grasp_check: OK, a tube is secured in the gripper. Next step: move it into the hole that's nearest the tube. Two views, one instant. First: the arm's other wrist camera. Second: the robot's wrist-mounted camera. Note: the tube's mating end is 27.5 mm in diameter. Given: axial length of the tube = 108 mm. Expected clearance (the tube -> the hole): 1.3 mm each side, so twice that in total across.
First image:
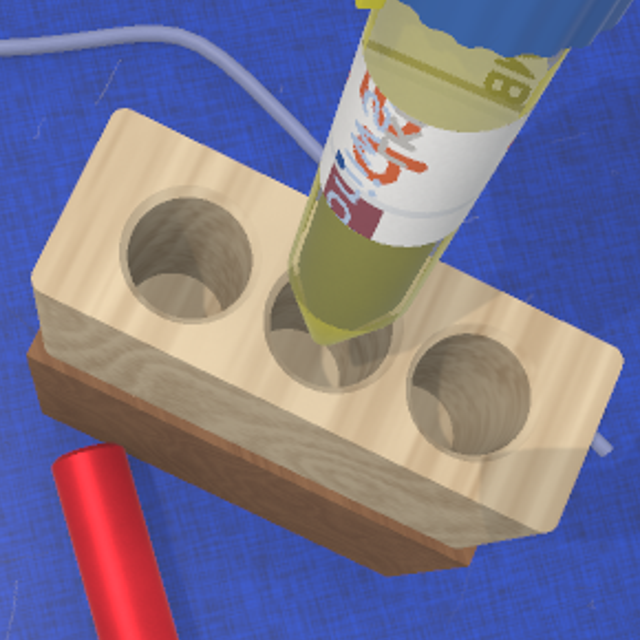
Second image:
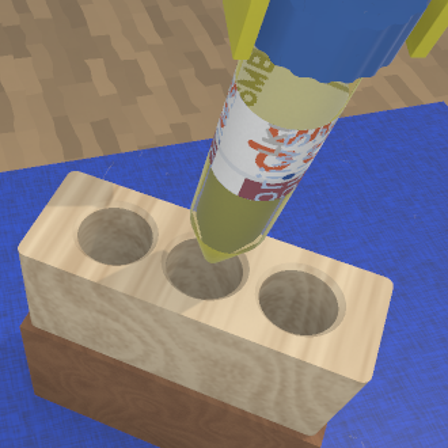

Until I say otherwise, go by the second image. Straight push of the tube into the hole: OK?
Not yet. Tilt the tube's top 4.4° to the left and 10.1° further from the camera, pivoting on its lower end. Move the tube 1.7 mm to the left and 3.6 mm nearer to the camera. Then push it straight in.
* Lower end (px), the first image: (324, 332)
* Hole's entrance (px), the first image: (333, 323)
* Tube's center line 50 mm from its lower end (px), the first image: (391, 191)
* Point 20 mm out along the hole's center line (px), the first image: (359, 292)
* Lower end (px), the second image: (212, 255)
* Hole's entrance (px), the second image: (205, 264)
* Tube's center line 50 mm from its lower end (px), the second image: (253, 167)
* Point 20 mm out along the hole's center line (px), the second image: (216, 226)
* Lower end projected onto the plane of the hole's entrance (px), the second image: (211, 258)
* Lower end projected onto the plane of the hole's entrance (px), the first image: (322, 335)
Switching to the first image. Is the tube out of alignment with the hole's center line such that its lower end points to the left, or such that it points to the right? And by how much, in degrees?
Right, 1.0°
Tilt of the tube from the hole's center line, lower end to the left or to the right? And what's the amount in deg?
Right, 1.0°
